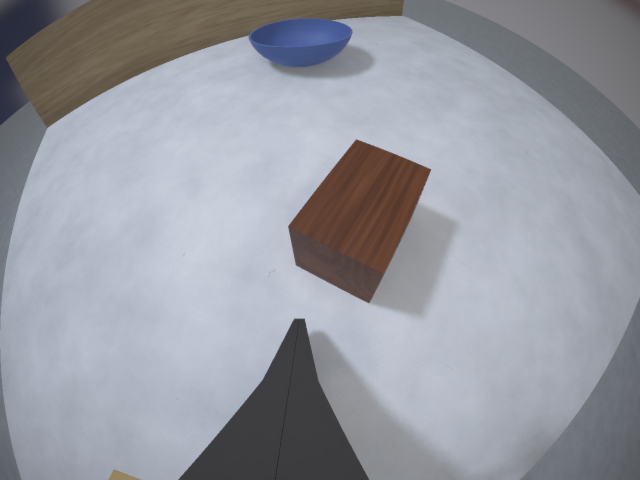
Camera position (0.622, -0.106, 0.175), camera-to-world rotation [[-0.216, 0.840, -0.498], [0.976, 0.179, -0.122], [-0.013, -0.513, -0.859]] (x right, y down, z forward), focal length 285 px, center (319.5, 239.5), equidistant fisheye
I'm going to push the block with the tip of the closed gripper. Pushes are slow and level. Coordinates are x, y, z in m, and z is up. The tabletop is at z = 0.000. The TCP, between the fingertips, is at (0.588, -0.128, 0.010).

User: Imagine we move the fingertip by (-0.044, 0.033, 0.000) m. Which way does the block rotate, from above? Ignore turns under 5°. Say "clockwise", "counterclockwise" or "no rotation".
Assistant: counterclockwise

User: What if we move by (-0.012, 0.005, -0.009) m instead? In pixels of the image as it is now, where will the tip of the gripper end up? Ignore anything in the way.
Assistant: (313, 314)

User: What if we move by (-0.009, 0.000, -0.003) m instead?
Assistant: (304, 315)

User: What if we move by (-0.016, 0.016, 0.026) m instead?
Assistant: (332, 293)
